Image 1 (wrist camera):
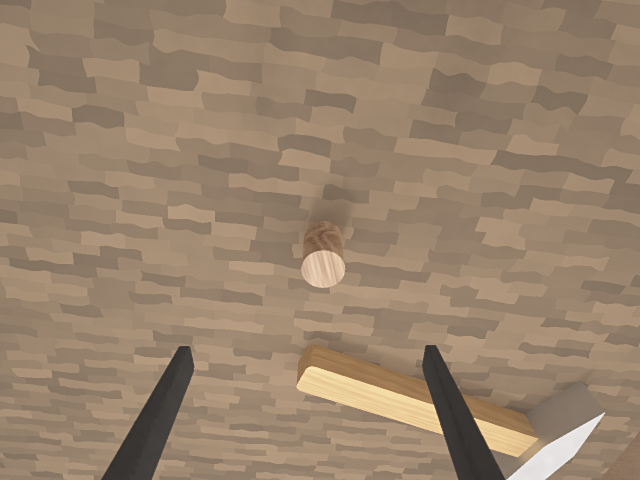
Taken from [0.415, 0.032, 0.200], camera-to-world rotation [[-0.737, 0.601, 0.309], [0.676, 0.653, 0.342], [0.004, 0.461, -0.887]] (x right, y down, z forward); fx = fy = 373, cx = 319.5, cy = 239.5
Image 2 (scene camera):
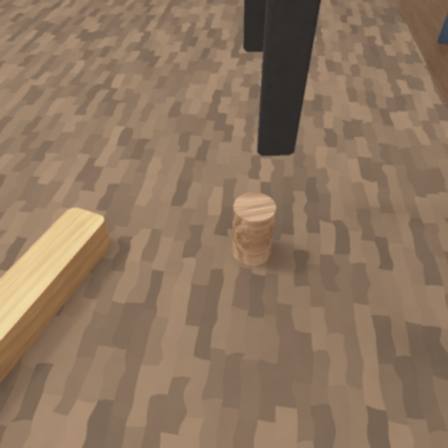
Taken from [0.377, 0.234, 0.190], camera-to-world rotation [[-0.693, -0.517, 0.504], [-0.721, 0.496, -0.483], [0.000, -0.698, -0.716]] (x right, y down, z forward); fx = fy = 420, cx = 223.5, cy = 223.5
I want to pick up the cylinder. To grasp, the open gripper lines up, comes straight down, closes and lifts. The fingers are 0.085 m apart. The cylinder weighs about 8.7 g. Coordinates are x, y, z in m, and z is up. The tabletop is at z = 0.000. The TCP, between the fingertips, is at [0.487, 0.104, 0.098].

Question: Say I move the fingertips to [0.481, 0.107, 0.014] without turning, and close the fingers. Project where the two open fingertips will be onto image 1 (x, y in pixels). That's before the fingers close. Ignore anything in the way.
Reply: [248, 245] and [398, 244]

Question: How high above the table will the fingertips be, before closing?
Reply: 0.014 m

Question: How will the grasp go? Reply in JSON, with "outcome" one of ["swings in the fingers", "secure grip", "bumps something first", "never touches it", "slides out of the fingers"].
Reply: {"outcome": "secure grip"}
